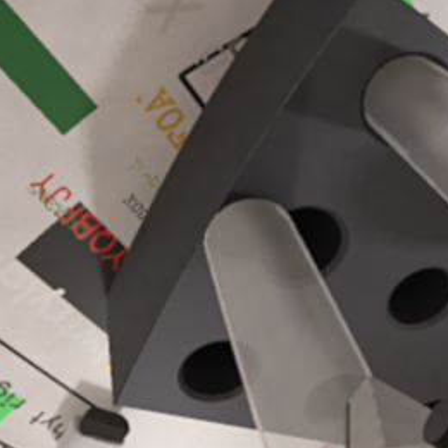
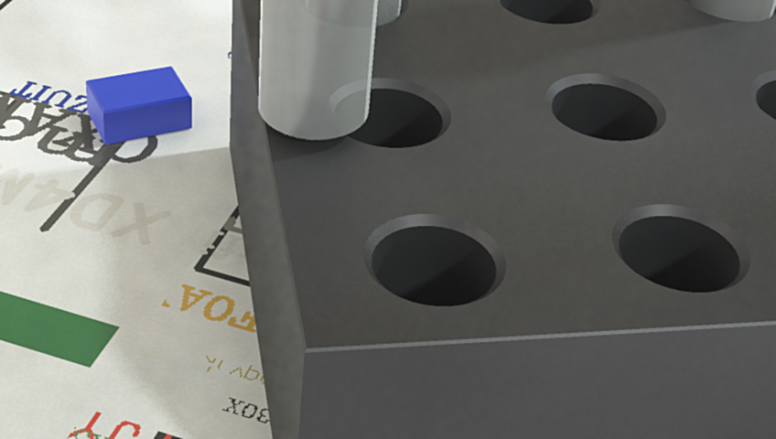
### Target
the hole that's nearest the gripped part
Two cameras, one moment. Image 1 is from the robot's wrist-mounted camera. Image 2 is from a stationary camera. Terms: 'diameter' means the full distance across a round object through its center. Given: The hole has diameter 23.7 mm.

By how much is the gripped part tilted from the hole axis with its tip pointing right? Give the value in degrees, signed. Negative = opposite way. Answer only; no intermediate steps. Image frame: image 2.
0

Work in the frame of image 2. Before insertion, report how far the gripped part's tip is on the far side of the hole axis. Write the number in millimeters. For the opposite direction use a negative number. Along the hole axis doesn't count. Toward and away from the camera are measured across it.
-5

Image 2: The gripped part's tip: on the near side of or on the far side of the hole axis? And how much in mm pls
Near side, 5 mm
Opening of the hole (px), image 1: [302, 248]
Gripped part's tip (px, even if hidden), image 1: [248, 236]
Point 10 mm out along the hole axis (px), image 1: [313, 268]
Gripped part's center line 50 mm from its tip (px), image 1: [301, 369]
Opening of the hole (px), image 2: [388, 111]
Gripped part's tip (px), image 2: [313, 111]
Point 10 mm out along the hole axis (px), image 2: [393, 72]
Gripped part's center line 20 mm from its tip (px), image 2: [317, 29]
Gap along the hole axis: 2 mm
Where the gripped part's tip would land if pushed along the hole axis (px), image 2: [312, 118]
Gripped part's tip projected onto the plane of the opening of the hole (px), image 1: [247, 233]

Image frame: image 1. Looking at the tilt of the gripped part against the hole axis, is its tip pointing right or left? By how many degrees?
0°

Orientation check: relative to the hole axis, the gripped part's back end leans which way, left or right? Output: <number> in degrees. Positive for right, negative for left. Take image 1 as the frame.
0
